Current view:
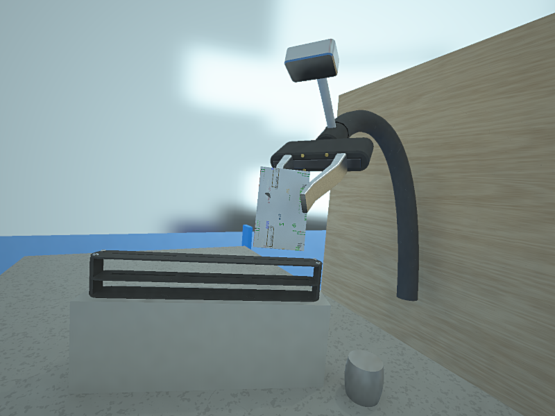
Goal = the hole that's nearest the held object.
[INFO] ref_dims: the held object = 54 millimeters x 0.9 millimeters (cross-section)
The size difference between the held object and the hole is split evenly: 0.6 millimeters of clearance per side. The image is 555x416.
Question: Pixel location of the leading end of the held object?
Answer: x=278, y=249
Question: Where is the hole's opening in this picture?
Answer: x=281, y=259
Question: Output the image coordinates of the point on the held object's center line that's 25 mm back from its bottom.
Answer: x=280, y=225
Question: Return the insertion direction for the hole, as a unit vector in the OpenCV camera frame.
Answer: [-0.08, 0.99, 0.08]
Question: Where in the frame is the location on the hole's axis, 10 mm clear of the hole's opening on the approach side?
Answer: x=282, y=249
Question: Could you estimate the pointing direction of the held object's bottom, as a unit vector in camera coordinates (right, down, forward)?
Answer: [-0.09, 0.99, -0.09]
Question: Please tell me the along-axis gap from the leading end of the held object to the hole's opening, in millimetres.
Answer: 6.1
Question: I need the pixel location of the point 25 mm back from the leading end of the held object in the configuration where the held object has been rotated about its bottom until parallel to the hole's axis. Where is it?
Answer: x=280, y=225
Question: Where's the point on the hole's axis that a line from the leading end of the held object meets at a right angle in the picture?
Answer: x=282, y=253
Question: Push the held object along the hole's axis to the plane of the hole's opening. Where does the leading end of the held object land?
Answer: x=278, y=254
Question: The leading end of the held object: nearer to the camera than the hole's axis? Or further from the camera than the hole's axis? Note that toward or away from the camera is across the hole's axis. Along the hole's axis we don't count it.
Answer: Further
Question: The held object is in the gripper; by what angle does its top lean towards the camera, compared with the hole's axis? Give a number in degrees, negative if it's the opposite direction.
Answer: -9
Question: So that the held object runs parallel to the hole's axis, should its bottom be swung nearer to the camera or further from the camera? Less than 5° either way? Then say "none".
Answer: Further
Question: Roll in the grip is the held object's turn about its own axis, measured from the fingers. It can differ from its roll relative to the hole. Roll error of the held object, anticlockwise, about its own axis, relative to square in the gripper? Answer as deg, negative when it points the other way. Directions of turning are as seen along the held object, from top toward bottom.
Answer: 29
